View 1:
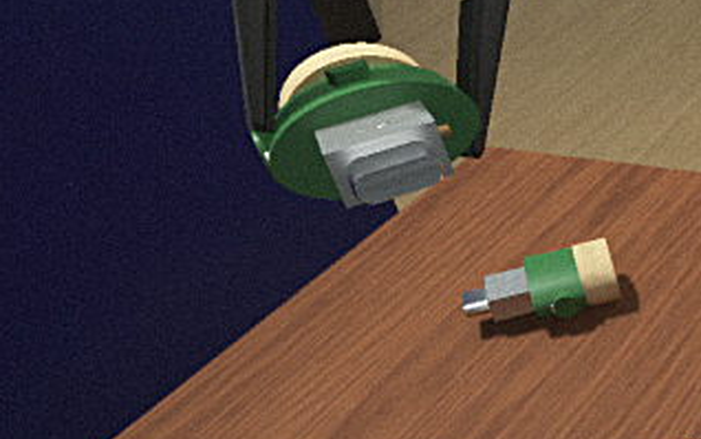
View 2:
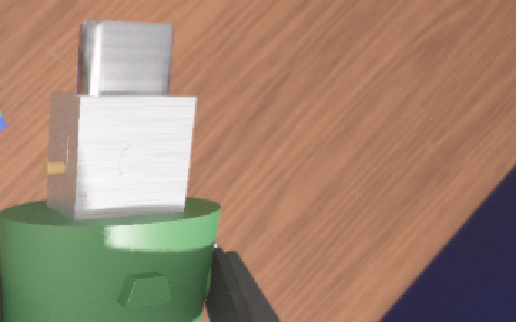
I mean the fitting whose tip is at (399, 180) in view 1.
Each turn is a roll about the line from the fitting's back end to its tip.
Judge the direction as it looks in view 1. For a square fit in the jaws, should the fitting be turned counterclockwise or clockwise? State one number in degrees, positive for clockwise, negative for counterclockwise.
26
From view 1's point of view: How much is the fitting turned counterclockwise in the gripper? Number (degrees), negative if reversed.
26
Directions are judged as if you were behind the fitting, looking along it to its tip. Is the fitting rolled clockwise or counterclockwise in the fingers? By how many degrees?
Clockwise, 26°
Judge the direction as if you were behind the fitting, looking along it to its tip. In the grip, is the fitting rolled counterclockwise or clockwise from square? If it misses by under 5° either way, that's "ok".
Clockwise
